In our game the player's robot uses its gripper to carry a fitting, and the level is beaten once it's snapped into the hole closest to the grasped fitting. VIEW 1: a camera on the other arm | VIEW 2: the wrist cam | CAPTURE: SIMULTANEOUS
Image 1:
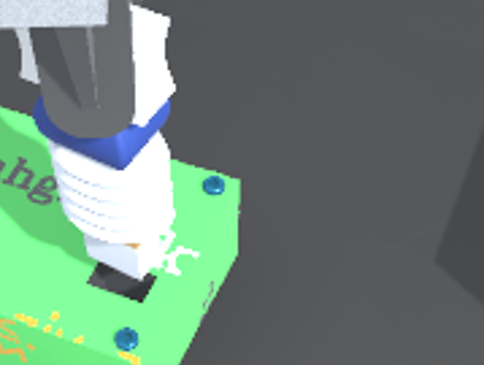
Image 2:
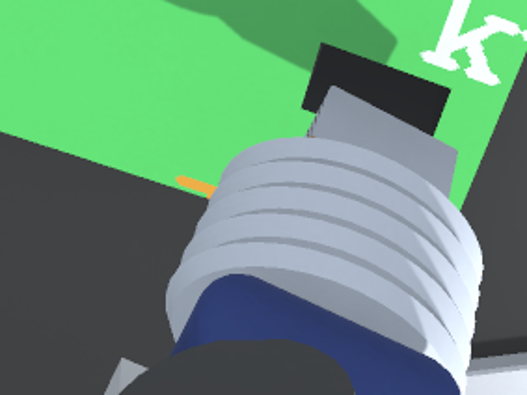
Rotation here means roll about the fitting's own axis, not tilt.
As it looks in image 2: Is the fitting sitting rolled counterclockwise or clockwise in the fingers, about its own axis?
Clockwise
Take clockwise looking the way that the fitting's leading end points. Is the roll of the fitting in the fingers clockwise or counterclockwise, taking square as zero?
Clockwise
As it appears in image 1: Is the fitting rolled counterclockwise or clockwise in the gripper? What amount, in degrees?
31° clockwise
